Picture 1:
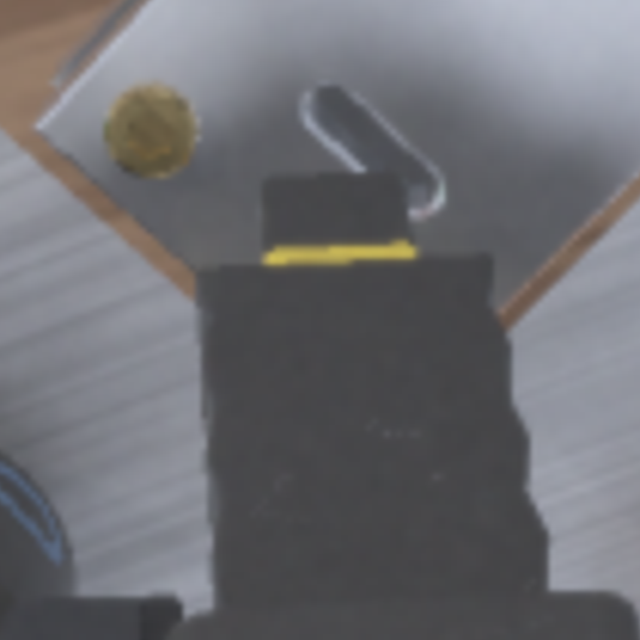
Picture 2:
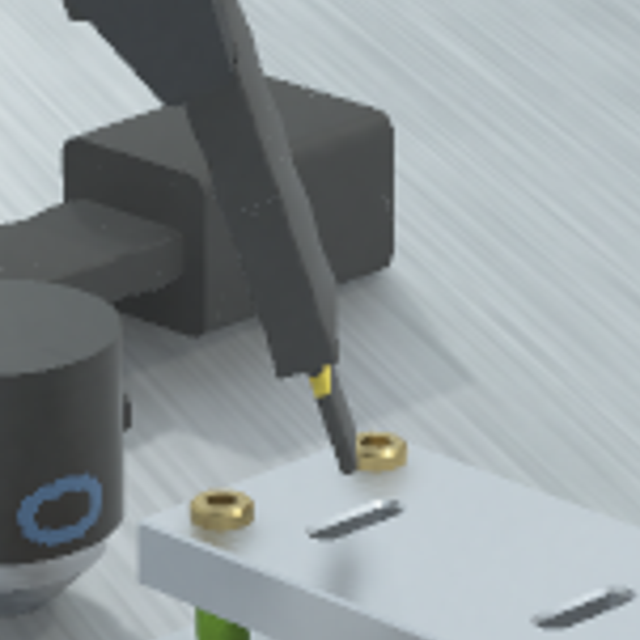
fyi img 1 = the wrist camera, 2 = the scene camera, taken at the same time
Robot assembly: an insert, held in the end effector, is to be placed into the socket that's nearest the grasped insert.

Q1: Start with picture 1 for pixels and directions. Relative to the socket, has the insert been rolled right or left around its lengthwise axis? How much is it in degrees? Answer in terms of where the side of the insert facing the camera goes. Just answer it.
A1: Left, 45 degrees
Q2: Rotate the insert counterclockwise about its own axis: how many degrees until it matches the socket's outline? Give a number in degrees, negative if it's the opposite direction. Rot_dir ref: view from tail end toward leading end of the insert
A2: -45
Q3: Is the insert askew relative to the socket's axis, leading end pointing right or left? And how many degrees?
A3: Left, 3 degrees
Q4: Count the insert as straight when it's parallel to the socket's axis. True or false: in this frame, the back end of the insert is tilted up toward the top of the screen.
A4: False
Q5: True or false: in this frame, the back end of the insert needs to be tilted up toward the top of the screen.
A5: True
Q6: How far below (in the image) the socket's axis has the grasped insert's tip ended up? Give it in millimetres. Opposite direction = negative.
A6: +1
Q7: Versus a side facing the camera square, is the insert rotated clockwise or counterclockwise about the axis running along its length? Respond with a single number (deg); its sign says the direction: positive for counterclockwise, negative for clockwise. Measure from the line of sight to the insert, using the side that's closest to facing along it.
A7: -5
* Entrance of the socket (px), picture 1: (373, 149)
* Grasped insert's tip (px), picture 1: (331, 183)
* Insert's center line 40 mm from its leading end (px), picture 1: (382, 588)
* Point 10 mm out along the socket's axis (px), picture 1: (376, 191)
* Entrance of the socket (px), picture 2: (356, 519)
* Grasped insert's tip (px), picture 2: (349, 453)
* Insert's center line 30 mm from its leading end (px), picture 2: (252, 169)
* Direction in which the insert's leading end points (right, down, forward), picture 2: [0.37, 0.86, 0.37]
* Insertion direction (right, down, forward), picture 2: [0.08, 0.92, 0.39]
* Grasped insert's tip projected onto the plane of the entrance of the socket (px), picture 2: (349, 507)
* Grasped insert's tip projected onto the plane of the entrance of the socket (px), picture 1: (331, 160)
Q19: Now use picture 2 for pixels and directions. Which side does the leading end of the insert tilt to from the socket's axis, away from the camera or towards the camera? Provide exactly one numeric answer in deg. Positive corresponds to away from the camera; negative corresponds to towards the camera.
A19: +3
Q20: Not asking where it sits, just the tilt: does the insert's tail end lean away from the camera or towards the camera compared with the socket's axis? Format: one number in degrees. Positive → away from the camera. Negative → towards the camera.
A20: -3
